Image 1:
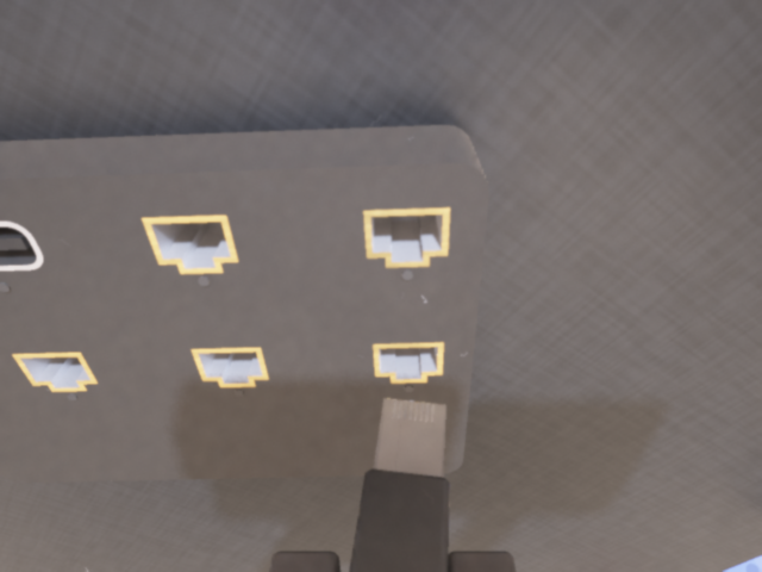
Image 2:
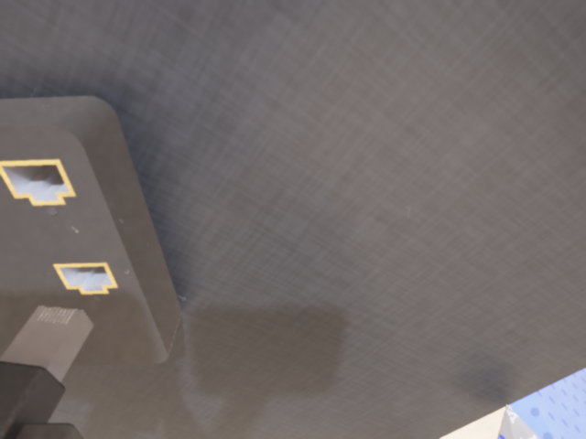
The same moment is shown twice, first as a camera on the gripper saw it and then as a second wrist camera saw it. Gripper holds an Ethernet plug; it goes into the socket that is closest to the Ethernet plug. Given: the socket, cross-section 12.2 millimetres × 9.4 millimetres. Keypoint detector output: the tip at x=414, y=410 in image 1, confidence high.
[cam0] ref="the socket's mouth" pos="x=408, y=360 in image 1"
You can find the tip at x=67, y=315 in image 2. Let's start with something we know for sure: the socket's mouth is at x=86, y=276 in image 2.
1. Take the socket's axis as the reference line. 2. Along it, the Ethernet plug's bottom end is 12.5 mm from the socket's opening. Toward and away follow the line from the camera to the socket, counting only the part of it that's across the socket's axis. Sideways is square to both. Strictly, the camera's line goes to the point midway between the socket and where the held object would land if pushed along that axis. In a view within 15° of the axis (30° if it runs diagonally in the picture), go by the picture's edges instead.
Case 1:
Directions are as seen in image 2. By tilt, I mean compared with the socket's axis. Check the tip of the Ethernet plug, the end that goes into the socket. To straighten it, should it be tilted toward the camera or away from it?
Away from it
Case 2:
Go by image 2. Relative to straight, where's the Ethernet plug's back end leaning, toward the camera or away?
It's leaning away from the camera.
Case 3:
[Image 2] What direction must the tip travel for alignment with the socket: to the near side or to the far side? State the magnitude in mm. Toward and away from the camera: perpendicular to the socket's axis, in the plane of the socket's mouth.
0.3 mm to the near side
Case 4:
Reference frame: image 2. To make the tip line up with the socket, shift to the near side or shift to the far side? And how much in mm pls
0.3 mm to the near side
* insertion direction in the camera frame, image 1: [0.00, -0.59, 0.81]
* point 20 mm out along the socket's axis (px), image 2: x=47, y=338
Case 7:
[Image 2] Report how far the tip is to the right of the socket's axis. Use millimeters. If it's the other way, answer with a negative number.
+1.0
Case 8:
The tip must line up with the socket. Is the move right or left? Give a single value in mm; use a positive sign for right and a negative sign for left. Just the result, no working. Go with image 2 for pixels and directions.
-1.0
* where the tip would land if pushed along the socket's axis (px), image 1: x=411, y=362
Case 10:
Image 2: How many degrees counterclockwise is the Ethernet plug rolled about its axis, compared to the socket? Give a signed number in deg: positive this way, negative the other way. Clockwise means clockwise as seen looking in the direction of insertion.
-2
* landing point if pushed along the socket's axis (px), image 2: x=89, y=278
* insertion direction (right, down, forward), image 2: [0.00, -0.59, 0.81]
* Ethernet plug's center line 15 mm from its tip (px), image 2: x=28, y=374
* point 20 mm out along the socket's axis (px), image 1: x=412, y=441
